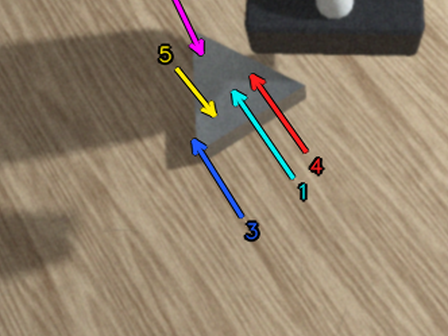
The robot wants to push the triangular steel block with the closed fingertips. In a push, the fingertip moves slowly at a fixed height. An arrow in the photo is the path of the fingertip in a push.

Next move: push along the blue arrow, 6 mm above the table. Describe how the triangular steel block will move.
It slides, and turns clockwise by about 25° (seen from above).
